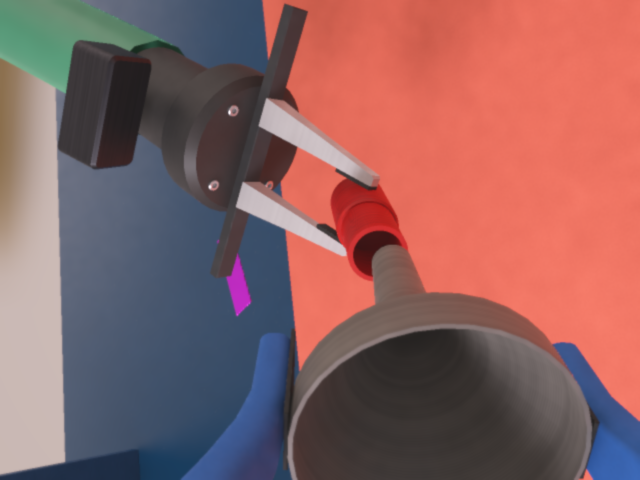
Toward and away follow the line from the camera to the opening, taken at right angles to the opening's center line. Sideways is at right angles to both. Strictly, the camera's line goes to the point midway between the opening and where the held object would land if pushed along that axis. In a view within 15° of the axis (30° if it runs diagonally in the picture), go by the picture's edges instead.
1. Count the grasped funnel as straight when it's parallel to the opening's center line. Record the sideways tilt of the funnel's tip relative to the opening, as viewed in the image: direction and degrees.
Right, 4°

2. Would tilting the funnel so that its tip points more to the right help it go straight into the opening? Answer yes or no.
no

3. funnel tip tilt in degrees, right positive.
4

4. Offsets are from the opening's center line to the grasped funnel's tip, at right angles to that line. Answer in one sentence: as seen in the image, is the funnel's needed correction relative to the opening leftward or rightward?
Its needed correction is leftward.

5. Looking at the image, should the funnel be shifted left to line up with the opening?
Yes

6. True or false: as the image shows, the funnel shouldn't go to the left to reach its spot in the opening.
False

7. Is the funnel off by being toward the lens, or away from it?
Toward the lens, 6 mm.

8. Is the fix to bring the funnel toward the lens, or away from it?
Away from the lens, 6 mm.
